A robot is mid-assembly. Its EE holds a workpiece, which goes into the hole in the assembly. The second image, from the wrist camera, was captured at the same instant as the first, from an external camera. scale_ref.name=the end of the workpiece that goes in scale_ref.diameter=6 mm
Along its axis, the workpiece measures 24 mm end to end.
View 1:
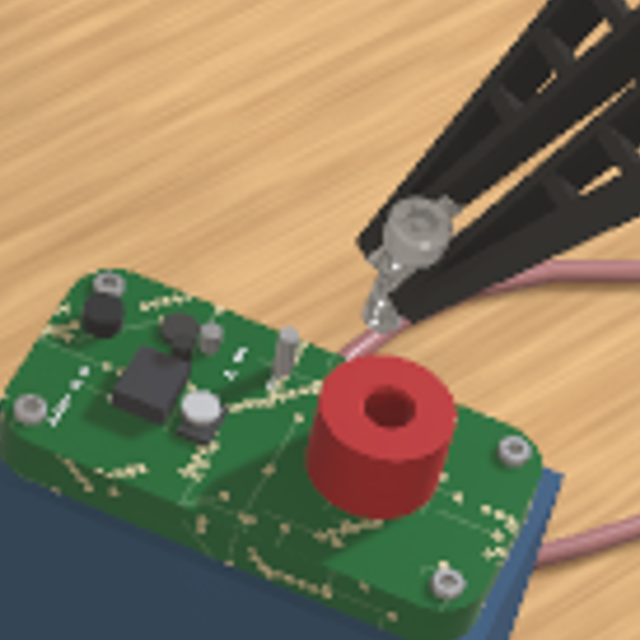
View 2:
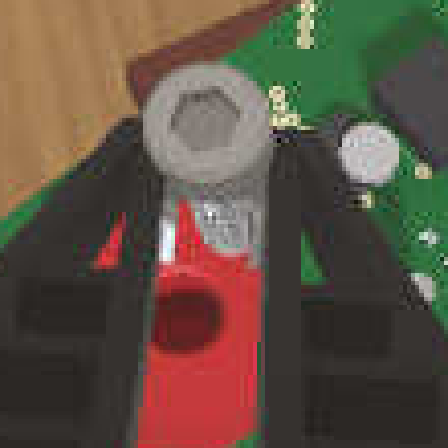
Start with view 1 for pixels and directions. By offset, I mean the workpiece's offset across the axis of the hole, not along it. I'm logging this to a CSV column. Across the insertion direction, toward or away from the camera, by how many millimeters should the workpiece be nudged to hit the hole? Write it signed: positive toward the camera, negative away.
1.6
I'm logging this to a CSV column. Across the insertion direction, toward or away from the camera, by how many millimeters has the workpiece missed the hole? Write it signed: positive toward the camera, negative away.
-1.6
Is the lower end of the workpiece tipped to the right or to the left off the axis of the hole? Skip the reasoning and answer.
Left
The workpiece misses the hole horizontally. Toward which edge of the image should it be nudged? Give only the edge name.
right
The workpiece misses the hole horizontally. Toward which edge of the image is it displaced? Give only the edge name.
left
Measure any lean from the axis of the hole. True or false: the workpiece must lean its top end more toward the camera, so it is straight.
False
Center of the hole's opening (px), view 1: [388, 406]
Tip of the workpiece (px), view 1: [380, 318]
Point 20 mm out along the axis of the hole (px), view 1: [410, 321]
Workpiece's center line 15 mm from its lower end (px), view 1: [406, 259]
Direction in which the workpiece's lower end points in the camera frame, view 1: [-0.18, 0.55, 0.81]
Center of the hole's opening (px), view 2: [181, 310]
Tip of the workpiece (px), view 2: [233, 222]
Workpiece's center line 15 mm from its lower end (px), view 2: [217, 162]
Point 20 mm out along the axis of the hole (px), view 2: [184, 238]
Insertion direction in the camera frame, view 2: [-0.11, 0.32, 0.94]
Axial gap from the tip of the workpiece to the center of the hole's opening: 17.4 mm
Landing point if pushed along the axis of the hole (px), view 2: [226, 285]
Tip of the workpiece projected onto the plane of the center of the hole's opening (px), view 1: [361, 392]
